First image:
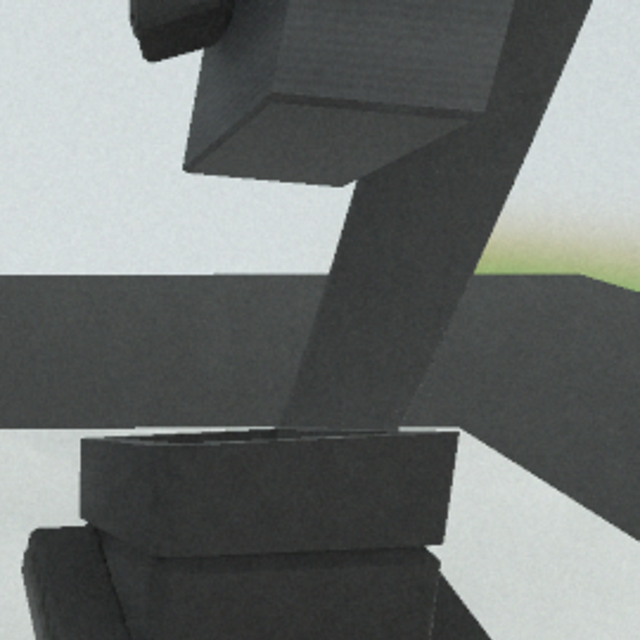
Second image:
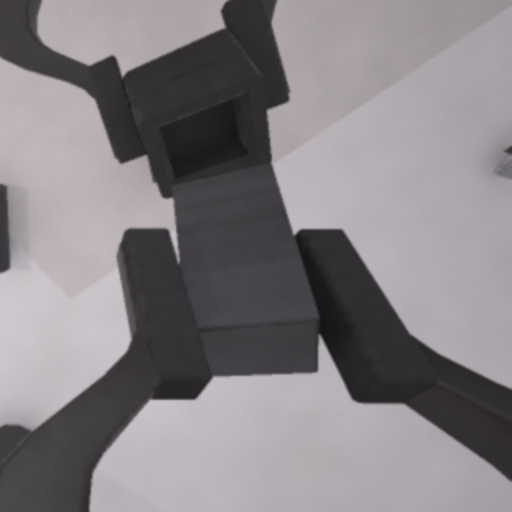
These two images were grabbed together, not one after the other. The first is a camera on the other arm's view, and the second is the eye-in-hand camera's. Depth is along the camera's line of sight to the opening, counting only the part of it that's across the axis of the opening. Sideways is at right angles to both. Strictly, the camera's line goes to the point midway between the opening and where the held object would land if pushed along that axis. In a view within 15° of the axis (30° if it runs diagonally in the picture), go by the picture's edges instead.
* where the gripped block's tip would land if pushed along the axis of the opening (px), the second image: (193, 130)
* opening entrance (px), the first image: (237, 435)
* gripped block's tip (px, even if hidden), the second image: (225, 203)
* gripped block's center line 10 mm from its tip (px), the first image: (340, 15)
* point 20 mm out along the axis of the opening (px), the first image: (251, 221)
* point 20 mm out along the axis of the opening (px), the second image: (233, 204)

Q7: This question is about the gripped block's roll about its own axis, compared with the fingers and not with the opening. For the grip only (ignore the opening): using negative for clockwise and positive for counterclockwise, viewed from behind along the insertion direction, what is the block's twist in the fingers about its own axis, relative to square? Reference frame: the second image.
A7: 26.4°

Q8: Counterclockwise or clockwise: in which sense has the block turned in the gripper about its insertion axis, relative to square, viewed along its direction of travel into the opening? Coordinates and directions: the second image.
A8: Counterclockwise
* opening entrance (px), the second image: (206, 144)

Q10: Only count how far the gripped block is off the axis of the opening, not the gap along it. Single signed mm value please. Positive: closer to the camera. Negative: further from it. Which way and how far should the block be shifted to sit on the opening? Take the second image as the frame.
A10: -5.5

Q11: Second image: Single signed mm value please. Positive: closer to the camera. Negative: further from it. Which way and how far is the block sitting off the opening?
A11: 5.5
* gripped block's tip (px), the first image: (311, 150)
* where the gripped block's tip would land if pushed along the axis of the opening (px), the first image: (286, 435)
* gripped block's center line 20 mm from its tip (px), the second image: (242, 293)

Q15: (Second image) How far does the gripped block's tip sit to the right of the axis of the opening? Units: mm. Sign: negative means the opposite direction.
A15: -1.3
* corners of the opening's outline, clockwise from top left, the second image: (160, 130), (242, 99), (250, 158), (176, 183)

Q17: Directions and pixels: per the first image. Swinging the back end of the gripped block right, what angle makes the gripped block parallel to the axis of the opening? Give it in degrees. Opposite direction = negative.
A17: -7.4
